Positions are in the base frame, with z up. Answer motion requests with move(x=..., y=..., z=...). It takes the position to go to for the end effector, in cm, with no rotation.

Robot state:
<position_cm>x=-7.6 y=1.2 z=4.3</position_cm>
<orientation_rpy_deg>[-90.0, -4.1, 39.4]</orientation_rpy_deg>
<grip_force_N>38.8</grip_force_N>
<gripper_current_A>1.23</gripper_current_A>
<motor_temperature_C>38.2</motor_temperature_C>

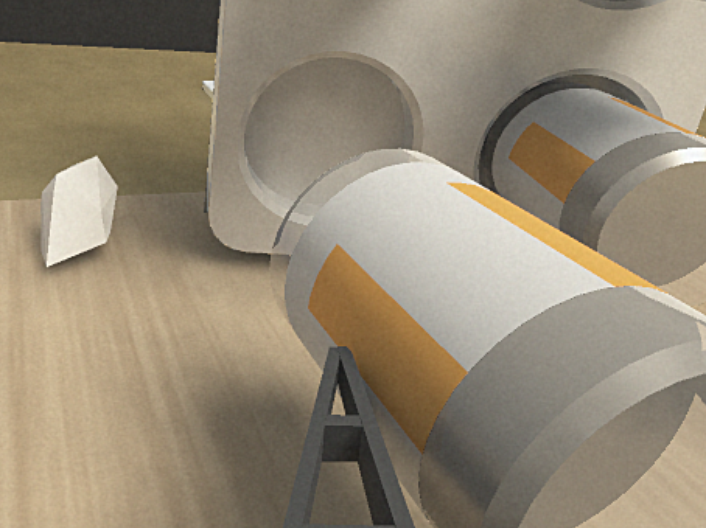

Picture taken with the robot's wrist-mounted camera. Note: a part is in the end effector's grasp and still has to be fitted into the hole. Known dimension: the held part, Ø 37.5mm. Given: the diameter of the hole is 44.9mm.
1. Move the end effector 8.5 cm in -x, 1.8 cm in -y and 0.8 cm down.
move(x=-16.1, y=-0.6, z=3.5)
